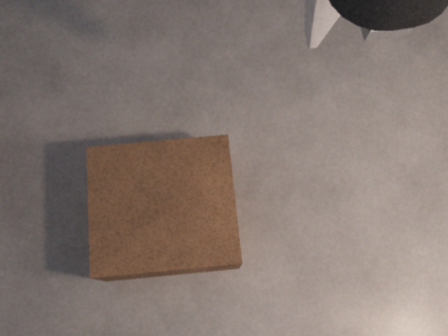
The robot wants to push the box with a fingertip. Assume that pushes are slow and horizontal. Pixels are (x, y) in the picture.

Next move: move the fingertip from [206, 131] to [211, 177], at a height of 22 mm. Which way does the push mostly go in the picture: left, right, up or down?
down

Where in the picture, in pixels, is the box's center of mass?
[165, 210]

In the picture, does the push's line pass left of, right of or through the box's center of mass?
Right of it

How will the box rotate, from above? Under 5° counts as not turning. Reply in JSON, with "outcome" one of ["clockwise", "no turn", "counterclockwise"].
{"outcome": "clockwise"}
